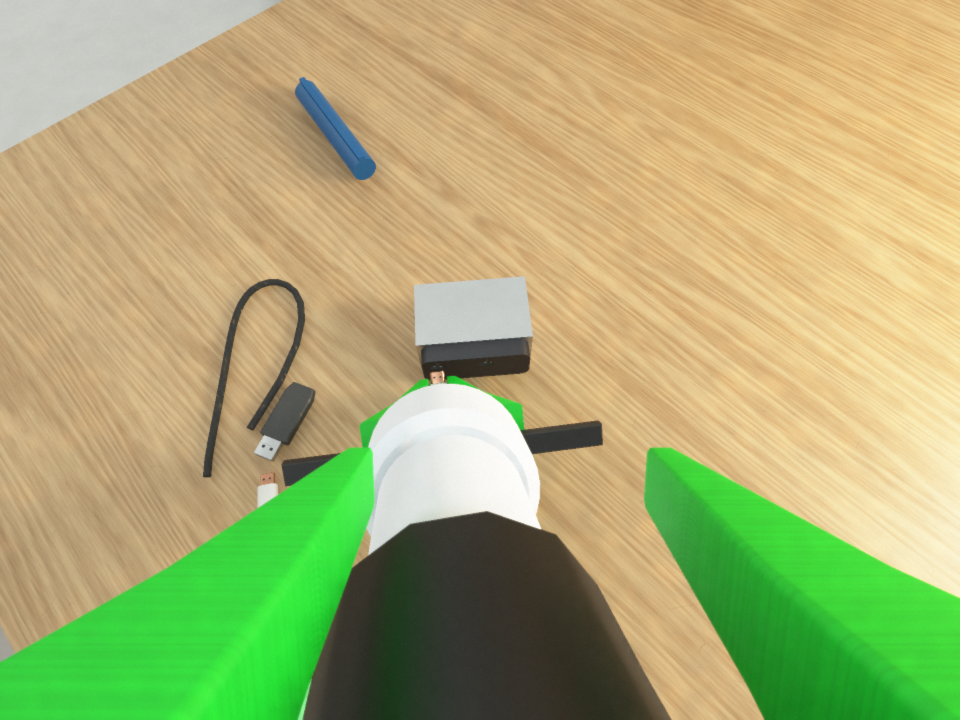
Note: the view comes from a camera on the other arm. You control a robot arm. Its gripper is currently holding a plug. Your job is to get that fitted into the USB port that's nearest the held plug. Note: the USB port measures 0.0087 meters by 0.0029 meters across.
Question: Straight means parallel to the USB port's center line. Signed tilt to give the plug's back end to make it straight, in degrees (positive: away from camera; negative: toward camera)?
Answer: -20°

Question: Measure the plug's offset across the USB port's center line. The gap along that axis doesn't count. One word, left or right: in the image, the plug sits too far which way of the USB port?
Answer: left

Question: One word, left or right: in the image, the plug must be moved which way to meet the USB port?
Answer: right
